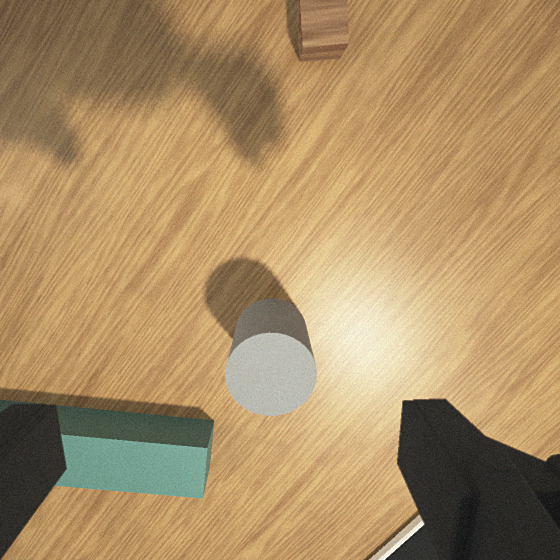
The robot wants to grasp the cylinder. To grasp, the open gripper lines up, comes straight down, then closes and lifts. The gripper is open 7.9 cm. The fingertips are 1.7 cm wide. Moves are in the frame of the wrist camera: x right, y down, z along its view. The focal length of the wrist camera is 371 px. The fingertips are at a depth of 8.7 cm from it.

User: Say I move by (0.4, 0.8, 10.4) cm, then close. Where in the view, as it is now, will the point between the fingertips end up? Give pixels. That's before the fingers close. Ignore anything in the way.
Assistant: (266, 365)

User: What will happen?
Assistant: It's held firmly, and lifts cleanly.

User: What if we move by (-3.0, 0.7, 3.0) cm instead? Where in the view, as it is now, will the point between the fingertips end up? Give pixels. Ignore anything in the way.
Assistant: (150, 418)

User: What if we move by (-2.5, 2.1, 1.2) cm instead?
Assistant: (143, 495)
